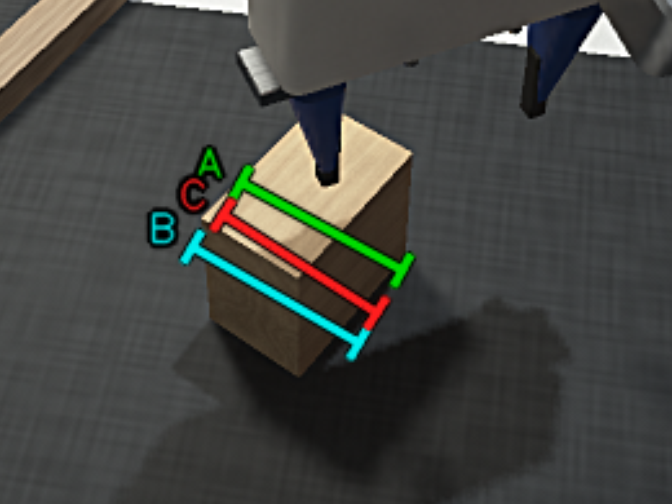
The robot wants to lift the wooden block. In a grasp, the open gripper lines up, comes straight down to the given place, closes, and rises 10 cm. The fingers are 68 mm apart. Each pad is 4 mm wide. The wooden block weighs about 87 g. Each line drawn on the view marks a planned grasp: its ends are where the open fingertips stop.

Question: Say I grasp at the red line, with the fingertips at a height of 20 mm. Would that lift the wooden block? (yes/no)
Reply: yes
